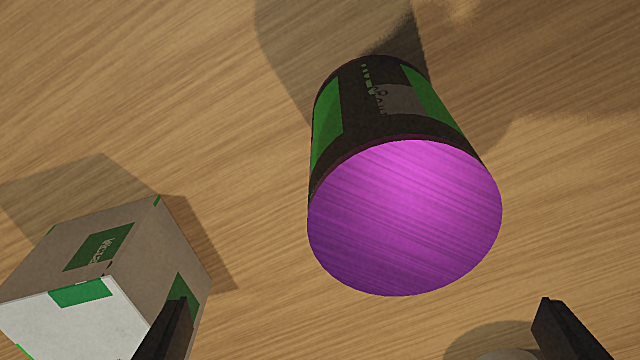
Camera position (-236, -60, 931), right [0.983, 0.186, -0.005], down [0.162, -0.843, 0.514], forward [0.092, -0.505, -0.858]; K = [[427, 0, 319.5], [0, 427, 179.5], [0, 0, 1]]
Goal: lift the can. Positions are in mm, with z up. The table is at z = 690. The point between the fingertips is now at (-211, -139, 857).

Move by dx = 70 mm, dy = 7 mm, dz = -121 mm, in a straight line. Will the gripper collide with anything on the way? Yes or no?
Yes

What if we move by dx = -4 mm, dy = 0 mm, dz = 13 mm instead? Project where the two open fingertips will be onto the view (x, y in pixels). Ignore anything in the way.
(158, 355) and (544, 356)
